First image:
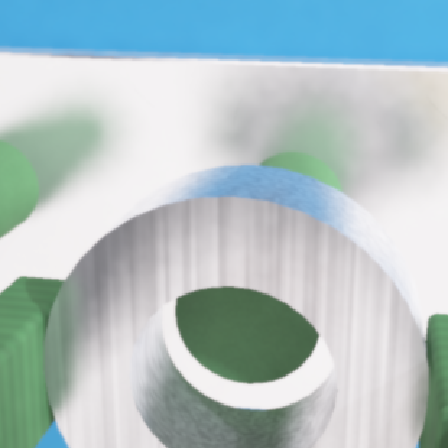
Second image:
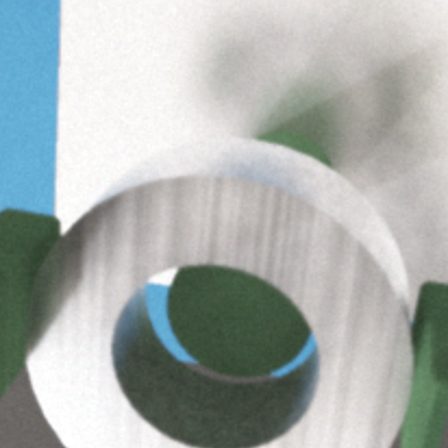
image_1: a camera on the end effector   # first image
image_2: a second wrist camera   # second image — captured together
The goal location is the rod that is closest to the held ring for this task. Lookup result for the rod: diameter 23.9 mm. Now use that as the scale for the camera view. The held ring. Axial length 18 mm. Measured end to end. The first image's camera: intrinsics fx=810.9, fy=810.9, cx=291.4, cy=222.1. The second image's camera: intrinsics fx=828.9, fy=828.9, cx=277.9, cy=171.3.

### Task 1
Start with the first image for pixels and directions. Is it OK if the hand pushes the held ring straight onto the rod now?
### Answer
Yes. It's lined up and straight, so slide it straight on.
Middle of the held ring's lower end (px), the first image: (251, 328)
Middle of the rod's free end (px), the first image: (247, 317)
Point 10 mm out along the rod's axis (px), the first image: (237, 345)
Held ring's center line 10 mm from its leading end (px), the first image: (241, 357)
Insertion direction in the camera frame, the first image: [0.11, -0.30, 0.95]
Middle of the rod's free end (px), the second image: (239, 311)
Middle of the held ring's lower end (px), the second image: (236, 302)
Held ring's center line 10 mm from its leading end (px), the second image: (224, 333)
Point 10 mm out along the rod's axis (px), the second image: (229, 342)
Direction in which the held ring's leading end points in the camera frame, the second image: [0.12, -0.30, 0.95]
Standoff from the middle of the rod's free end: 0 mm
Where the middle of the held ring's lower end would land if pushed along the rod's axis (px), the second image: (236, 301)
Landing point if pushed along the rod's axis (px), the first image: (251, 327)
